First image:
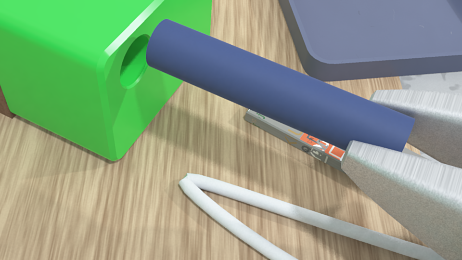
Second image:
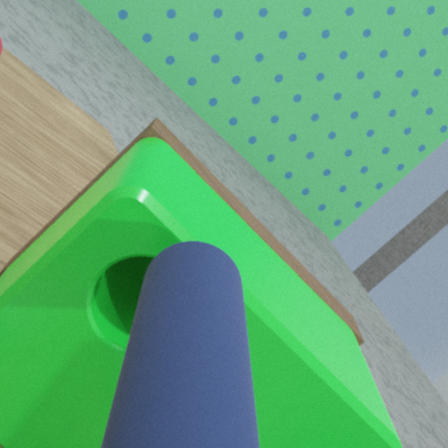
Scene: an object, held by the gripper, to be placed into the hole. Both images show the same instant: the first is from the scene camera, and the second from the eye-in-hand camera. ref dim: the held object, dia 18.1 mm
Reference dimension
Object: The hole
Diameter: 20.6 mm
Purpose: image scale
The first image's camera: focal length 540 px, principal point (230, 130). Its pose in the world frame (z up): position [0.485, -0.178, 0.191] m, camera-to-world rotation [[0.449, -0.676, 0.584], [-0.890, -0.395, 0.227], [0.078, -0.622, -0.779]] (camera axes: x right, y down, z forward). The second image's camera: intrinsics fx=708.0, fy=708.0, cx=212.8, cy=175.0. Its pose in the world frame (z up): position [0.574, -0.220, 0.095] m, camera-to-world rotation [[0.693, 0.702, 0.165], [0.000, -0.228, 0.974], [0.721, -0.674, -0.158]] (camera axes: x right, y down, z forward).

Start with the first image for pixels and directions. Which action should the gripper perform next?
Move the object 0.96 cm down in the image and 0.88 cm away from the camera. Then guide it straight in.
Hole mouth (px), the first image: (136, 61)
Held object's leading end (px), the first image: (159, 43)
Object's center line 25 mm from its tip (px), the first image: (221, 68)
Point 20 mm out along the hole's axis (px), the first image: (182, 81)
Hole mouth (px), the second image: (142, 306)
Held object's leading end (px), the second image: (193, 287)
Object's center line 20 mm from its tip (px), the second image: (189, 337)
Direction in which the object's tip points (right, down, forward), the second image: [0.00, -0.23, 0.97]
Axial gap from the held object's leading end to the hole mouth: 0.95 cm
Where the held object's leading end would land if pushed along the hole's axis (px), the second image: (194, 269)
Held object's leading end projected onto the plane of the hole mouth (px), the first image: (136, 33)
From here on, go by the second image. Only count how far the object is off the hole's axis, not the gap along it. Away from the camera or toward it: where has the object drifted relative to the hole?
Toward it
